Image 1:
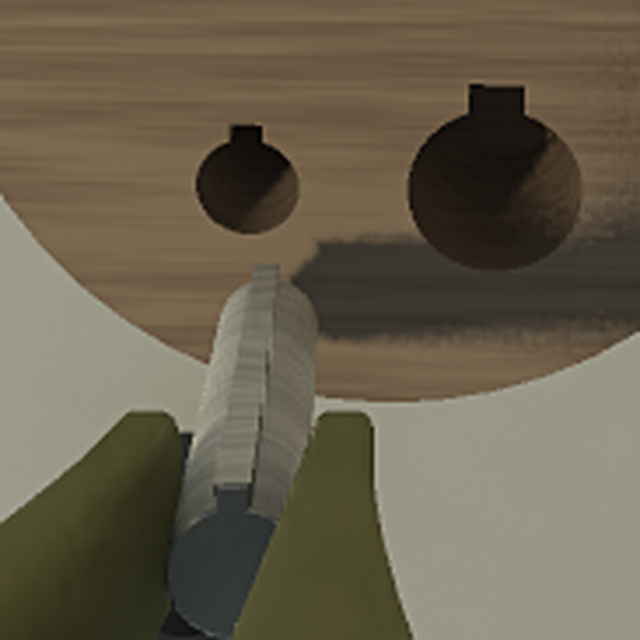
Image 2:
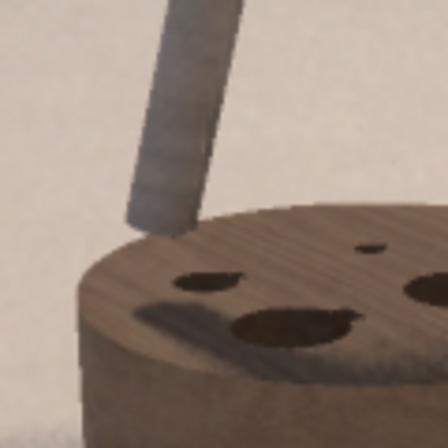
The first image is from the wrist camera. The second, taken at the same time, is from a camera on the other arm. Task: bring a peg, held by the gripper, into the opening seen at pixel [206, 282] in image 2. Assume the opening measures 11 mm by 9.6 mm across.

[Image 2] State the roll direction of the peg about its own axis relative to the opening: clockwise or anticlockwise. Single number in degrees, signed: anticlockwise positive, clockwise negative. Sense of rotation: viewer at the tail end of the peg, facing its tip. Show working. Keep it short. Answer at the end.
Across its tip, its midline runs from (123, 226) to (187, 230)
Matched to the opening, that would run from (122, 226) to (187, 230)
So it's rolled about 1° anticlockwise
Final answer: 1
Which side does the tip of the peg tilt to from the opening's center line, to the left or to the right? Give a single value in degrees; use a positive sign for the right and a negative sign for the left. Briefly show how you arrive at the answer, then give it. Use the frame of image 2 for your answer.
Tip at (155, 228)
30 mm back along its center line: (199, 13)
If it were straight, that would be at (147, 10)
The difference has a component of 52.1 px to the right
At about 7.55 px/mm, that's 52.1 / 7.55 = 6.9 mm
Its tail end leans asin(6.9 / 30) = 13° that way, so its tip points to the left
Final answer: -13
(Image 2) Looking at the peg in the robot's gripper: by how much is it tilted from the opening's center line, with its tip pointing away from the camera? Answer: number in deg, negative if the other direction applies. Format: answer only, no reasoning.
-2
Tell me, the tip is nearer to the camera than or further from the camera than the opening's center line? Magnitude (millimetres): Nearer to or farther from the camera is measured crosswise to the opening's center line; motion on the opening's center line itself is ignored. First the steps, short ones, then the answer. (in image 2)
Image 2: tip at (155, 228), opening at (206, 282)
Image 1: tip at (268, 326), opening at (247, 187)
Let g be the gap along the axis, d the offset away from image 2's camera, and s the offset to the right in image 2
s ≈ -6.9 mm
In image 2 it looks 7.6 mm out along the axis: 0.95 g + 0.31 d = 7.6
In image 1 it looks 5.2 mm across the axis (right is positive): -0.98 d + 0.21 s = 5.2
Solving: g = 10.2 mm, d = -6.8 mm
Final answer: Nearer, 6.8 mm
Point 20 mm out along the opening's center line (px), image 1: (221, 278)
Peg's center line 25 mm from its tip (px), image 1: (258, 398)
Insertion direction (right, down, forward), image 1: [0.00, -0.39, 0.92]
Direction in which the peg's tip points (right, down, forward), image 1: [-0.07, -0.18, 0.98]
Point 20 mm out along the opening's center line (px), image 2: (202, 145)
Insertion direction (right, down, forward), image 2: [0.04, 0.93, 0.37]
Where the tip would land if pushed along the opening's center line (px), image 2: (158, 299)
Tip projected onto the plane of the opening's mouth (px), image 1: (279, 278)
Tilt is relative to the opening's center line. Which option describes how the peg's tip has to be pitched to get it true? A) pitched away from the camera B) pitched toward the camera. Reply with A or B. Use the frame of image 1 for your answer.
B
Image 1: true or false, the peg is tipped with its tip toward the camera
false
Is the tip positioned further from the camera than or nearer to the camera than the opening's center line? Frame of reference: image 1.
Further
